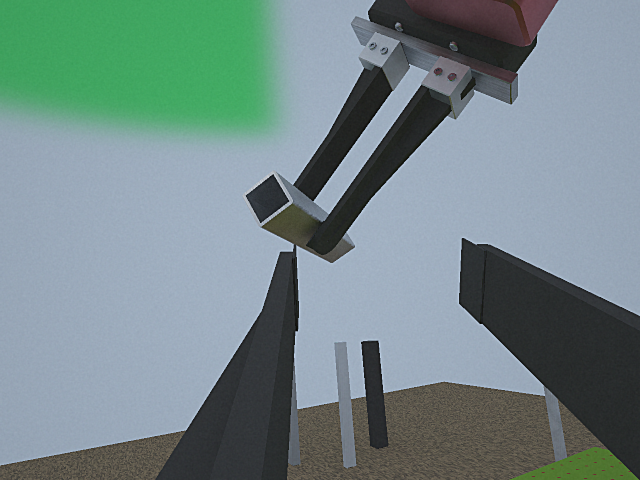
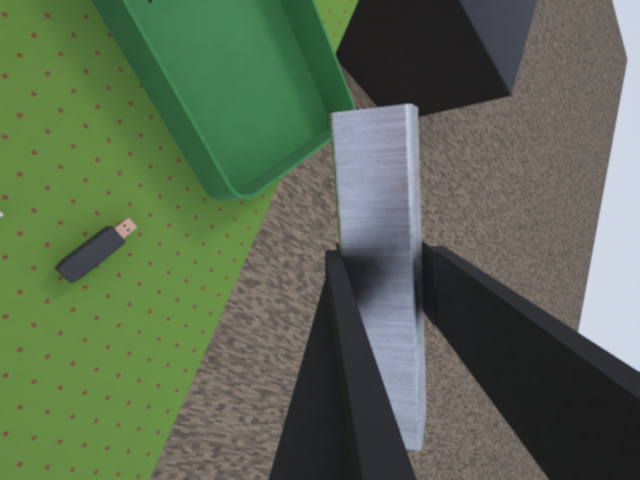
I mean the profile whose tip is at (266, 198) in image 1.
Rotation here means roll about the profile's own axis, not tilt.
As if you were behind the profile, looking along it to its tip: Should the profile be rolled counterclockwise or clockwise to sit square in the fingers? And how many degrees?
Clockwise, 20°

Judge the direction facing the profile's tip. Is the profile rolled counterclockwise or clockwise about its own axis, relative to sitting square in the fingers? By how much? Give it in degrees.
Clockwise, 20°
